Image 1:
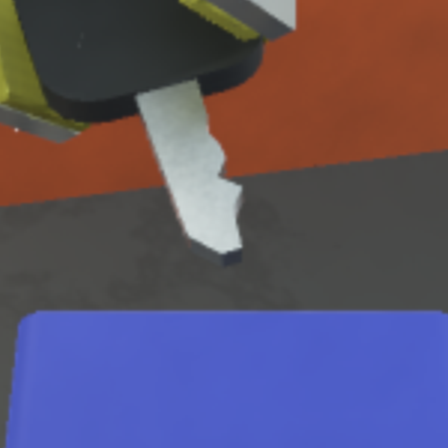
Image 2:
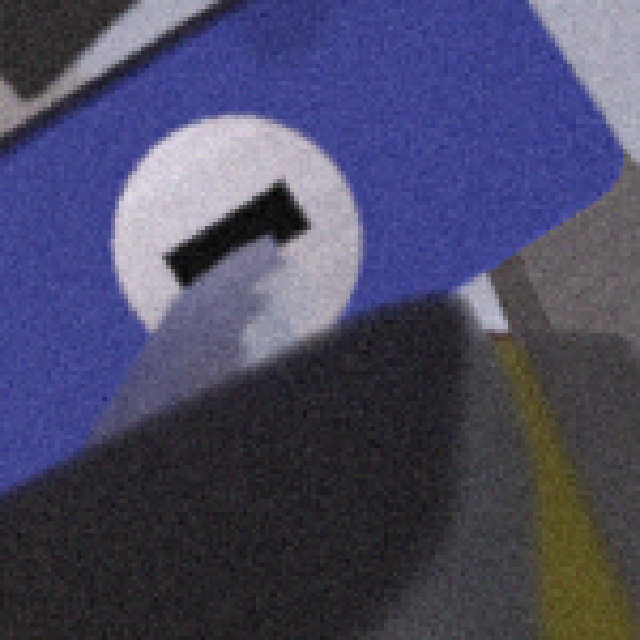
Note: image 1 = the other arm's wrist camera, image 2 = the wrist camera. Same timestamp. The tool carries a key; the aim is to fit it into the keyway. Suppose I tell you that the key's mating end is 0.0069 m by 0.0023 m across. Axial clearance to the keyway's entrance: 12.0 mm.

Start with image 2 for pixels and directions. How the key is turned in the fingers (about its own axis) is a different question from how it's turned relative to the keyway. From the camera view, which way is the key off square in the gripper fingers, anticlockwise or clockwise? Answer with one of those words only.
anticlockwise

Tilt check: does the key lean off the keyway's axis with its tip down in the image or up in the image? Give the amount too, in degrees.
10.3° up

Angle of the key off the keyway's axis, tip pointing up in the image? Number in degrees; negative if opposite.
10.3

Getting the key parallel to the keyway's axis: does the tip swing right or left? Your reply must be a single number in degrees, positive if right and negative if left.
-14.6
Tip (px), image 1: (232, 257)
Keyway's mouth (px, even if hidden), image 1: (232, 361)
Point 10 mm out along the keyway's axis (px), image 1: (232, 274)
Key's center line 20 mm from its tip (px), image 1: (173, 110)
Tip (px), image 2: (263, 267)
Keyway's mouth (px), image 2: (237, 241)
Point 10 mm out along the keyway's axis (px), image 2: (259, 262)
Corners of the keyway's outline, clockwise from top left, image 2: (160, 255), (282, 177), (313, 227), (191, 305)
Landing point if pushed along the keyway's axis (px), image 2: (236, 241)
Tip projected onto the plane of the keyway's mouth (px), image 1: (231, 361)

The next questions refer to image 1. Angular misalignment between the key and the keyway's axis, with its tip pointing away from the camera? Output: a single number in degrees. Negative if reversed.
1.0

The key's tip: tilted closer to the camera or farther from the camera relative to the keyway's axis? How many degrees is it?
1.0° farther

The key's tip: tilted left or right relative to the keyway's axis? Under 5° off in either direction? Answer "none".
Right

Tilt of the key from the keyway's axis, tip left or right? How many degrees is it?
18.0° right
